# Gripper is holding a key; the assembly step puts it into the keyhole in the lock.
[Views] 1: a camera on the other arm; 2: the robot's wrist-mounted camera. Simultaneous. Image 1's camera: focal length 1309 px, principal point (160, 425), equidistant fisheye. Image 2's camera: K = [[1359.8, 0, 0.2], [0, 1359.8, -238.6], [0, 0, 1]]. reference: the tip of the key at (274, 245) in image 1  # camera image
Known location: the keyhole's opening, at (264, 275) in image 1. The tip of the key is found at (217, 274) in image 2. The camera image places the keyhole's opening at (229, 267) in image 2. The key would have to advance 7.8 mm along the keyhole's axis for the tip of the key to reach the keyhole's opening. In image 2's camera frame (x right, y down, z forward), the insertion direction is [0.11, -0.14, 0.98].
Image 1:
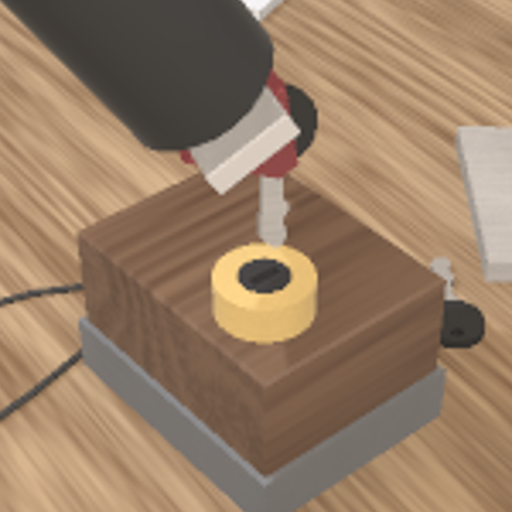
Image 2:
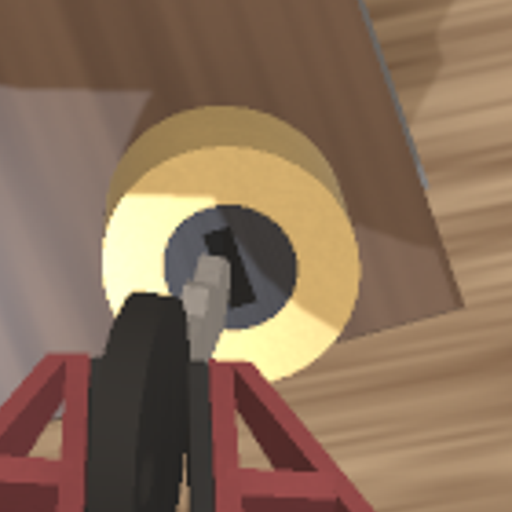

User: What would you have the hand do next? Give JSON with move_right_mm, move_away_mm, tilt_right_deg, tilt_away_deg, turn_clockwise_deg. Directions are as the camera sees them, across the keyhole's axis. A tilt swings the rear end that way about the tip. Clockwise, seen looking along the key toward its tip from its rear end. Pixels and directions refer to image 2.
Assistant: {"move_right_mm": 1.3, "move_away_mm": 3.6, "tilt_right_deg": 12, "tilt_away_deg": 8, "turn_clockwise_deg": -19}
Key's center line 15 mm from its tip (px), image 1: (275, 190)
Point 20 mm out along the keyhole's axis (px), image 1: (263, 213)
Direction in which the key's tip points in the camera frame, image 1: [0.01, 0.85, 0.52]
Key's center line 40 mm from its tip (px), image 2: (118, 483)
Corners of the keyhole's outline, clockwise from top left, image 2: (202, 234), (229, 226), (257, 301), (229, 309)
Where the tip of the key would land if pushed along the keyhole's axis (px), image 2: (214, 236)
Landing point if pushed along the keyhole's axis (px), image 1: (274, 269)

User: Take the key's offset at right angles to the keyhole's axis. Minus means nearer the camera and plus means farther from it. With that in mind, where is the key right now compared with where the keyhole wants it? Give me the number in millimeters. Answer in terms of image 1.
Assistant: +2.8 mm
